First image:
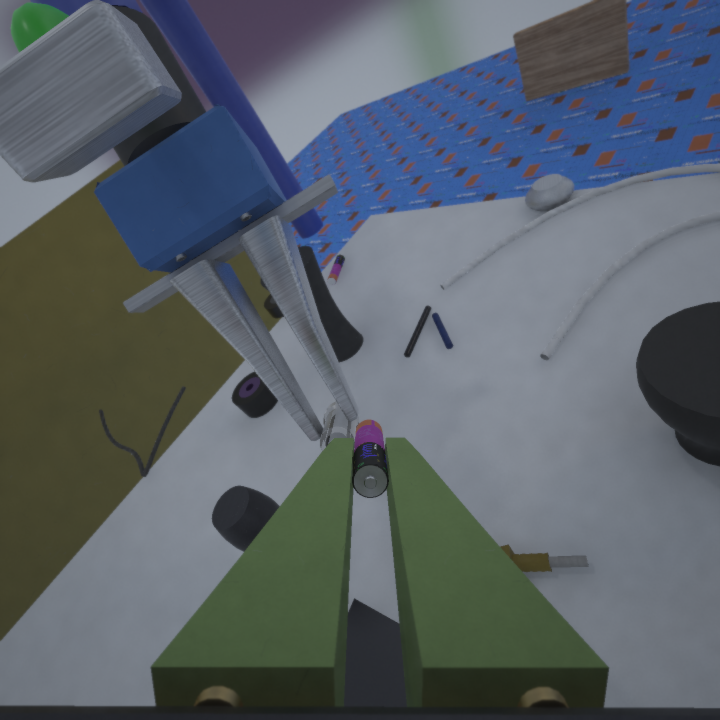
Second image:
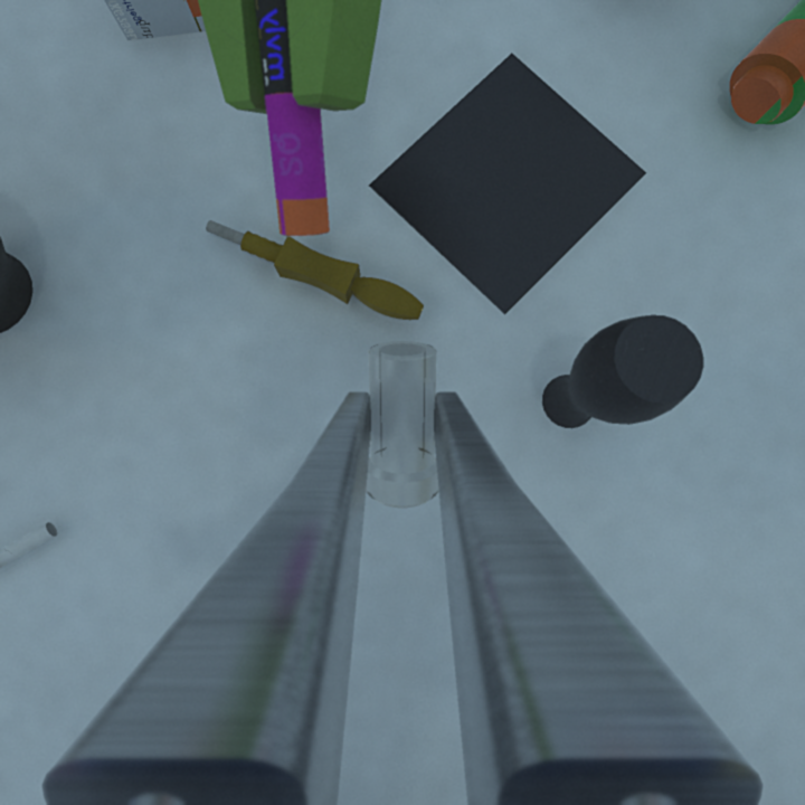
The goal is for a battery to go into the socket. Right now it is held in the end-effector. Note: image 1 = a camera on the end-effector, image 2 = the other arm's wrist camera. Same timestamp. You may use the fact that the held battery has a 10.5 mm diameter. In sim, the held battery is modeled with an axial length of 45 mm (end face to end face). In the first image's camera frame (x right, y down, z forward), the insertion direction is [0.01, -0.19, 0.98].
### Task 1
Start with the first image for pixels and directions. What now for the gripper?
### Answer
Swing the battery's back end 3.0° farther from the camera, pivoting on its tip. Move the battery 13 mm left and 17 mm farther from the camera. Then slide it straight in.
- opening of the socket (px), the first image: (337, 443)
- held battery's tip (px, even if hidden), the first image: (369, 432)
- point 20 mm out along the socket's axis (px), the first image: (333, 462)
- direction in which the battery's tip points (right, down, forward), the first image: [0.01, -0.14, 0.99]
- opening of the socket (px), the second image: (402, 349)
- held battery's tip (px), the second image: (305, 233)
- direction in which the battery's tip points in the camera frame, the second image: [0.03, 0.92, 0.40]
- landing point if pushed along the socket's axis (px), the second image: (312, 357)
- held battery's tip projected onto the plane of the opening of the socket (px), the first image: (368, 410)
